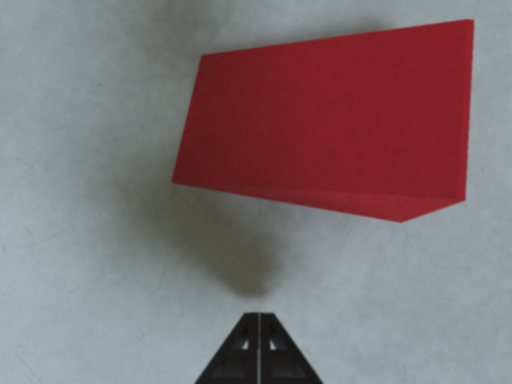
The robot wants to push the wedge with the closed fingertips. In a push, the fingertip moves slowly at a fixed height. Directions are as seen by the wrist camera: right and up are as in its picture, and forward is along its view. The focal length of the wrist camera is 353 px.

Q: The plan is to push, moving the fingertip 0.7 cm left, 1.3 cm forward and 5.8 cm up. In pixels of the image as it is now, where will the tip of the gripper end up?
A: (240, 141)

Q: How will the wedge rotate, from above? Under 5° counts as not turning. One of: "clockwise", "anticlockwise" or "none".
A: clockwise
